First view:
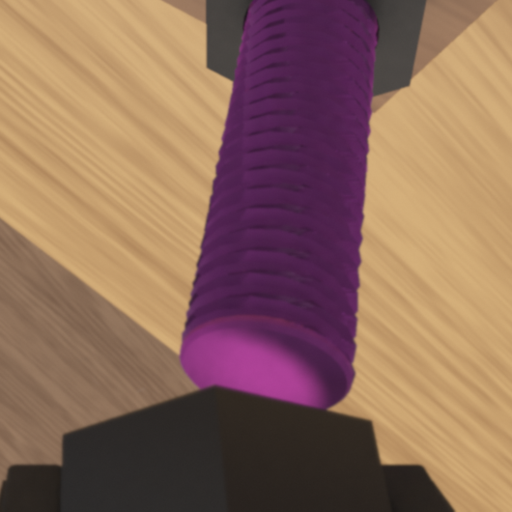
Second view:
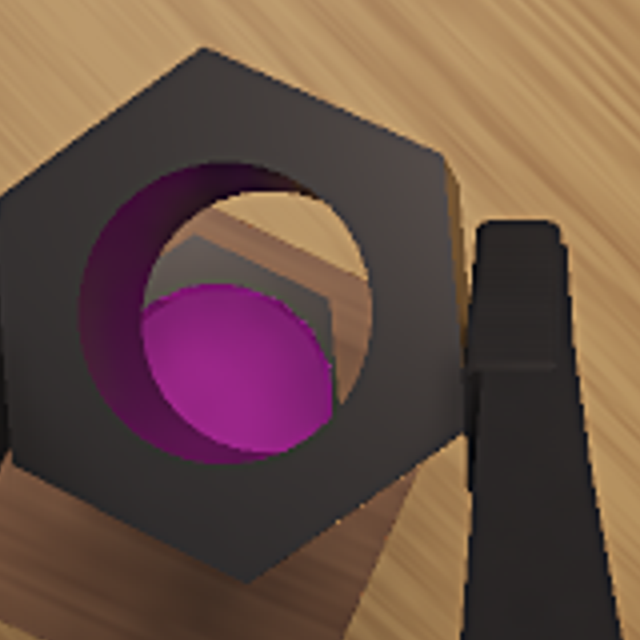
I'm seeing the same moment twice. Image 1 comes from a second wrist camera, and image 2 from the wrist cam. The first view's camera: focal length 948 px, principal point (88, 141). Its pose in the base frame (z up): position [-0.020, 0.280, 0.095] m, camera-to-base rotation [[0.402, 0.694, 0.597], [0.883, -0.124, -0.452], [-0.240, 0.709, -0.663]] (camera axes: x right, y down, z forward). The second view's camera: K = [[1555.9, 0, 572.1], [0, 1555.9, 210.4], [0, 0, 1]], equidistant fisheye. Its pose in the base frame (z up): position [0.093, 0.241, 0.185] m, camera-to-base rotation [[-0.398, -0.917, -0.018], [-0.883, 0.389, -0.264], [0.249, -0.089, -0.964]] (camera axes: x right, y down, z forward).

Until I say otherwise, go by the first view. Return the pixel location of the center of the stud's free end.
(263, 374)

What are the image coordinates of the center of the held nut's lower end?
(215, 463)

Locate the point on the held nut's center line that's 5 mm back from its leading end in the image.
(218, 500)

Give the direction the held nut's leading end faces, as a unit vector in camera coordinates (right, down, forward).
[0.00, -0.74, 0.67]

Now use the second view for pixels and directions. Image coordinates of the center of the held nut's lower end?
(267, 321)

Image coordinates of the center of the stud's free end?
(219, 399)

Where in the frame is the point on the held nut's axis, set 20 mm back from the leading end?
(222, 312)

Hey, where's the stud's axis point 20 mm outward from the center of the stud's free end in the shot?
(225, 406)

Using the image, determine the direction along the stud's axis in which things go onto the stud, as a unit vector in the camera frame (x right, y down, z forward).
[-0.25, 0.09, 0.96]

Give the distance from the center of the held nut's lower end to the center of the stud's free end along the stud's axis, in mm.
10.1 mm

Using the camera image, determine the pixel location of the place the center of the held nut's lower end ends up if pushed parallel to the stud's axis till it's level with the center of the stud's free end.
(261, 323)

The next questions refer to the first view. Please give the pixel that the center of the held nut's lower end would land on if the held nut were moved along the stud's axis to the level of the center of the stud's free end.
(226, 395)

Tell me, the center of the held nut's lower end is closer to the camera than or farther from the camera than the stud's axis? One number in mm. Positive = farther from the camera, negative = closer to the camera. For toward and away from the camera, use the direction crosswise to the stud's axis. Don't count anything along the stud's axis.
7.5

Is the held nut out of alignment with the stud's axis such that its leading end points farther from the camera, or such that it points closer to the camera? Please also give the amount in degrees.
closer, 1 degree

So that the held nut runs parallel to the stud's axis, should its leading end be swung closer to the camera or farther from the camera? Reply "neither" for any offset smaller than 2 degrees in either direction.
neither

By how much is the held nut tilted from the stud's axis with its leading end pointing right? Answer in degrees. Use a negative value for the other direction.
-14

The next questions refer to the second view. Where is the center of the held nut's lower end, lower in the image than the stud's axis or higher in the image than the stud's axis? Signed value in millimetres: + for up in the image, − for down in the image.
7.7

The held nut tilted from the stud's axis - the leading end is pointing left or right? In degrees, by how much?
right, 14 degrees

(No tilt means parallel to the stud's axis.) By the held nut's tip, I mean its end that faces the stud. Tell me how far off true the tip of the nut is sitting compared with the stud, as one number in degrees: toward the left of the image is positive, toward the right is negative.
-14°
